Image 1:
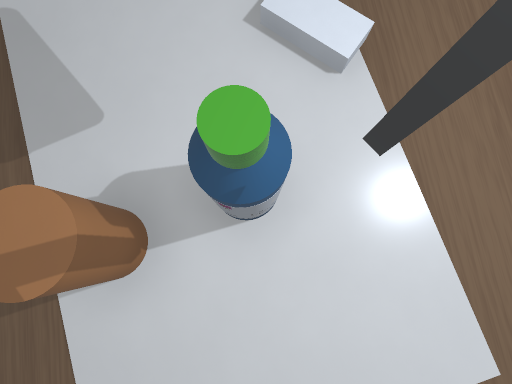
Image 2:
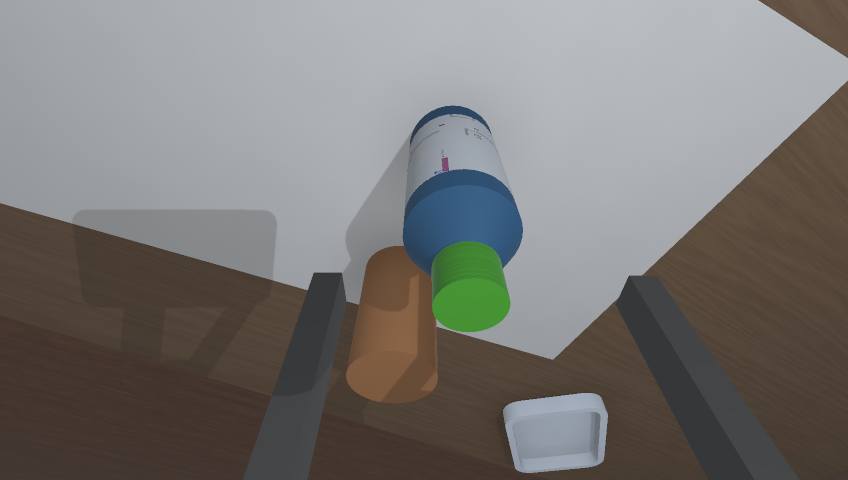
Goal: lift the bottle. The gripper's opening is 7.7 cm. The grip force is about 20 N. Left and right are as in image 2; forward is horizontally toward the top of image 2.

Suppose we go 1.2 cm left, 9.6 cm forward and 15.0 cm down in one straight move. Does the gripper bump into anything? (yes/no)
yes
